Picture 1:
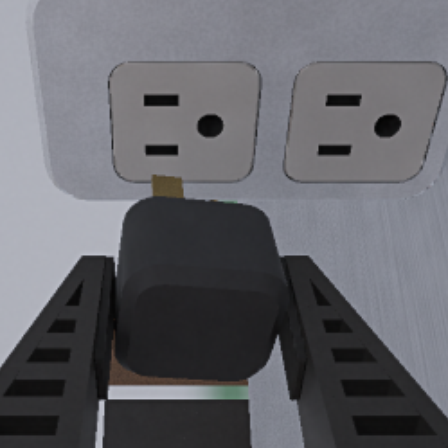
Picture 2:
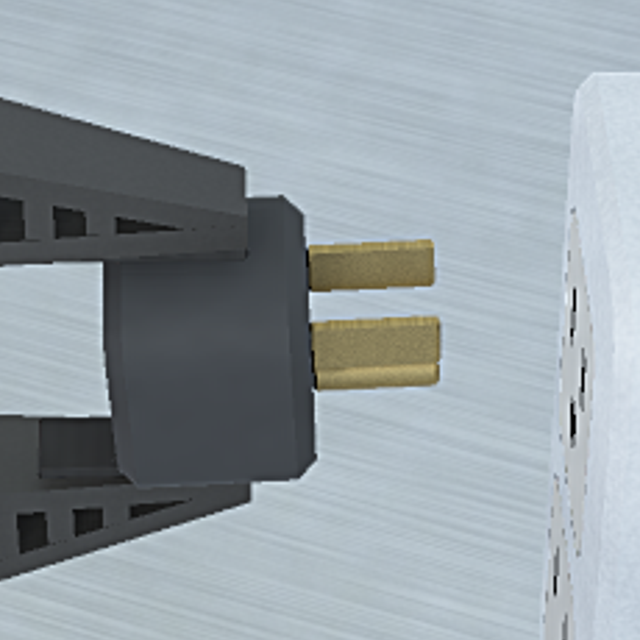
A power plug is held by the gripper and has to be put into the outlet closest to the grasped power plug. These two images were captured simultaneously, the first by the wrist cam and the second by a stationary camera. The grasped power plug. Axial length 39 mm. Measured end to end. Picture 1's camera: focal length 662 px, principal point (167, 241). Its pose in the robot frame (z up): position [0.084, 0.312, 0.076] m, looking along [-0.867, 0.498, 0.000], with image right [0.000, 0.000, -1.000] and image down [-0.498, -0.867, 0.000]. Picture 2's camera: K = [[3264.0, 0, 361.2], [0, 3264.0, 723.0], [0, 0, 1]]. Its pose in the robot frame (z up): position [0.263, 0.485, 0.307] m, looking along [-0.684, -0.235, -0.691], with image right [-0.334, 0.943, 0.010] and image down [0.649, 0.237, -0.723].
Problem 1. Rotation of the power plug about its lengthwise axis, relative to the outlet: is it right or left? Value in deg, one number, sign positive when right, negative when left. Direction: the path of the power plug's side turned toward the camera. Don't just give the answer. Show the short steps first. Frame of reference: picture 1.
Across its leading end, its midline runs from (148, 201) to (222, 208)
Matched to the outlet, that would run from (147, 205) to (223, 203)
So it's rolled about 8° right
Final answer: 8

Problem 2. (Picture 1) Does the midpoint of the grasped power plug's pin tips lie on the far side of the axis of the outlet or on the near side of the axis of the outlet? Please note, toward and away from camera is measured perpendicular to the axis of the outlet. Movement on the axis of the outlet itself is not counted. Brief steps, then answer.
Picture 1: leading end at (185, 204), outlet at (184, 126)
Picture 2: leading end at (438, 331), outlet at (575, 383)
Let g be the gap along the axis, d the offset away from picture 1's camera, and s the offset to the right in picture 1
s ≈ -0.4 mm
In picture 1 it looks 16.8 mm out along the axis: 0.48 g + 0.88 d = 16.8
In picture 2 it looks 16.3 mm out along the axis: 0.99 g + 0.08 d + 0.06 s = 16.3
Solving: g = 15.6 mm, d = 10.6 mm
Final answer: Far side

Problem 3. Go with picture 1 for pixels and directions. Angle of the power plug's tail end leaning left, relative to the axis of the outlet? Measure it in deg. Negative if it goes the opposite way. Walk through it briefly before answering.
Leading end at (185, 204)
30 mm back along its center line: (196, 300)
If it were straight, that would be at (189, 300)
The difference has a component of 7.3 px right
At about 5.5 px/mm, that's 7.3 / 5.5 = 1.3 mm
Its tail end leans asin(1.3 / 30) = 2° that way, so its leading end points left
Final answer: -2
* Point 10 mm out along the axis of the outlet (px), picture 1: (185, 148)
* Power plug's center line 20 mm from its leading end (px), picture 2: (270, 339)
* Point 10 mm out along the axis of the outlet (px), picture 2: (490, 384)
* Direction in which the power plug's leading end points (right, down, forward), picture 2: [1.00, -0.05, 0.00]
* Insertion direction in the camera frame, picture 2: [1.00, -0.02, 0.03]
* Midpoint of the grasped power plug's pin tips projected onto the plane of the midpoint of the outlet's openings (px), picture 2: (568, 329)
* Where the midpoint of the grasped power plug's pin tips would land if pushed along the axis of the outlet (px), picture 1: (184, 166)

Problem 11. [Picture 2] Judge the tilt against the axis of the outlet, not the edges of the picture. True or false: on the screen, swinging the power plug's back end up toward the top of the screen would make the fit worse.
False

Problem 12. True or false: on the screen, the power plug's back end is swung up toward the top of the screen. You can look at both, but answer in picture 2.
False
